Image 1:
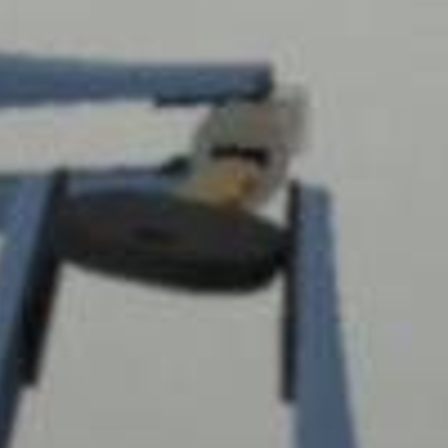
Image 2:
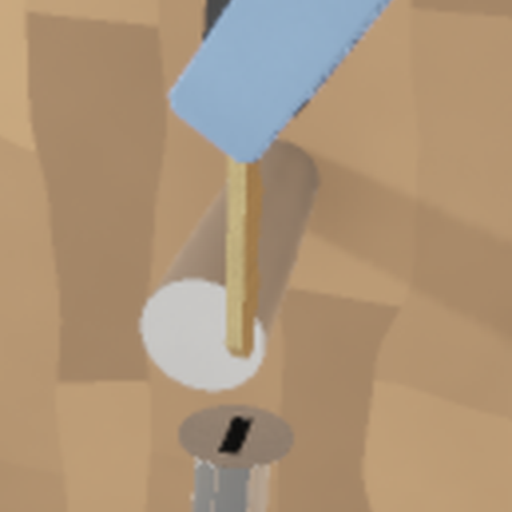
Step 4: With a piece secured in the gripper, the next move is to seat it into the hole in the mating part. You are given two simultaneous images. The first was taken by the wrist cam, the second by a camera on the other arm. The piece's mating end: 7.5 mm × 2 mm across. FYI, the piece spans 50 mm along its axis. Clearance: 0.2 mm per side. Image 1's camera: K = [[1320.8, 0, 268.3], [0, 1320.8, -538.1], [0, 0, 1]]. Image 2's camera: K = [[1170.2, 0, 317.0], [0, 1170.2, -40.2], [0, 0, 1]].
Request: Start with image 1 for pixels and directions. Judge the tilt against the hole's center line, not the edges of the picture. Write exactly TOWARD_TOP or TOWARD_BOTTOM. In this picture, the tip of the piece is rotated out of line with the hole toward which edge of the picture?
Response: TOWARD_BOTTOM

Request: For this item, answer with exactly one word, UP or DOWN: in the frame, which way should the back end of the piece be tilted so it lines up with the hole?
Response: DOWN

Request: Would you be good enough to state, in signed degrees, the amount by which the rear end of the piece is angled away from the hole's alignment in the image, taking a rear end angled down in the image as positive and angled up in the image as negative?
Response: -2°

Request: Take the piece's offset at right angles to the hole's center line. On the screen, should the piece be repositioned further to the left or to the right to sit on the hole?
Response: It should be repositioned further to the left.

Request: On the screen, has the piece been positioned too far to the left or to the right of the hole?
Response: It has been positioned too far to the right.

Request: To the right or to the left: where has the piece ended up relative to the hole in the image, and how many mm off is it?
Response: To the right, 2.0 mm

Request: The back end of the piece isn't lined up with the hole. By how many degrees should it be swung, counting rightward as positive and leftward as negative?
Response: +6°

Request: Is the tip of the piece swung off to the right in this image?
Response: Yes.

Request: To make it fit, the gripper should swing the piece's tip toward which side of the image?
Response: Left
